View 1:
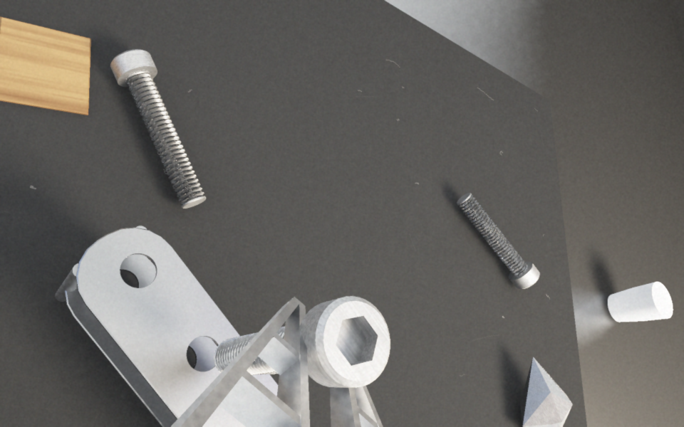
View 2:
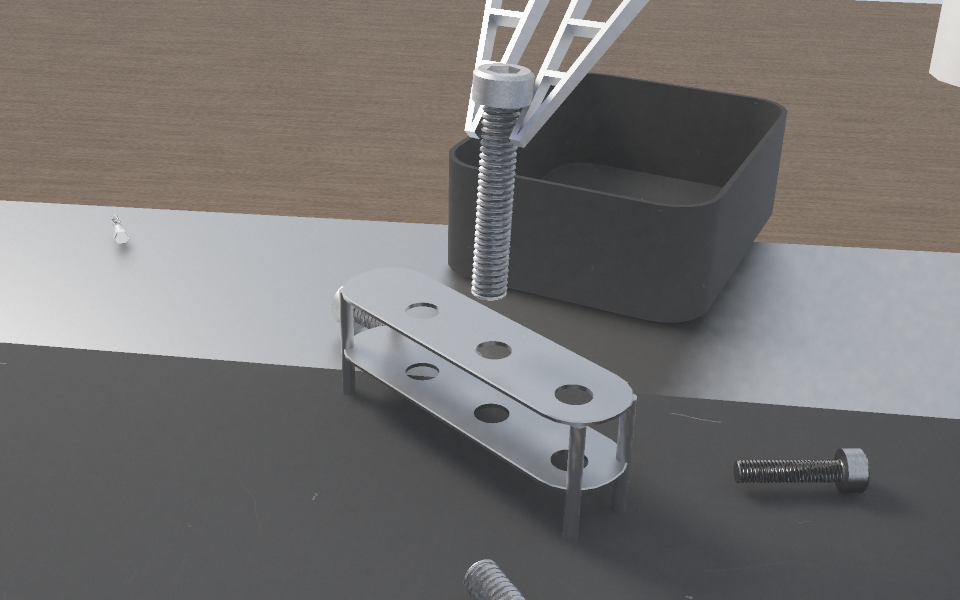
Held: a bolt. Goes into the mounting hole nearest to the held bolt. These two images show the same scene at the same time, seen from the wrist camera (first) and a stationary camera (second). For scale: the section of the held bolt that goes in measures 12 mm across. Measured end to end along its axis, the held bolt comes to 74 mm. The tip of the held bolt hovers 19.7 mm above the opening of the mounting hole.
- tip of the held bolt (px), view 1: x=230, y=357
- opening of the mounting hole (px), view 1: x=203, y=353
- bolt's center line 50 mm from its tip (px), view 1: x=302, y=347
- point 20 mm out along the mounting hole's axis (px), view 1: x=225, y=347
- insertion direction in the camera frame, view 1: [-0.55, 0.31, 0.77]
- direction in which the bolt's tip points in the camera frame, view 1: [-0.52, 0.27, 0.81]
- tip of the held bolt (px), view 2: x=488, y=293
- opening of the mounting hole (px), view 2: x=493, y=350
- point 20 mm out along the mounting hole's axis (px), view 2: x=495, y=297
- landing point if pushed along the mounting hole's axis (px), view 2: x=487, y=345
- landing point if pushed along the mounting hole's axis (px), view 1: x=209, y=362
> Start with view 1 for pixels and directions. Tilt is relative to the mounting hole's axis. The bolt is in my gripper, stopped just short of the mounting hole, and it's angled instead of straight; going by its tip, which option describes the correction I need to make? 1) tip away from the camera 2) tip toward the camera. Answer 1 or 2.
2
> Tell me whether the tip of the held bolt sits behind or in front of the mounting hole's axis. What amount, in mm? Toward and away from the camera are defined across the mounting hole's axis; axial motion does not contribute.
behind, 1 mm
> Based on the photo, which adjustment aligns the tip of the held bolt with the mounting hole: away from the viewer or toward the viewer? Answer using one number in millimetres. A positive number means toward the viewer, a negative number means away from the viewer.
1
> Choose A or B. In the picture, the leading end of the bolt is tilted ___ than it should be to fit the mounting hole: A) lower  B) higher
B
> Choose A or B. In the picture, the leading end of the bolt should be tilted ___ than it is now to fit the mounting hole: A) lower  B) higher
A
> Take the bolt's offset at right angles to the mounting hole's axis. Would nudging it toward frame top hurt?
No
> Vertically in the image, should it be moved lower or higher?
Higher
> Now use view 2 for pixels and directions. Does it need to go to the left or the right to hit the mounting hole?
right
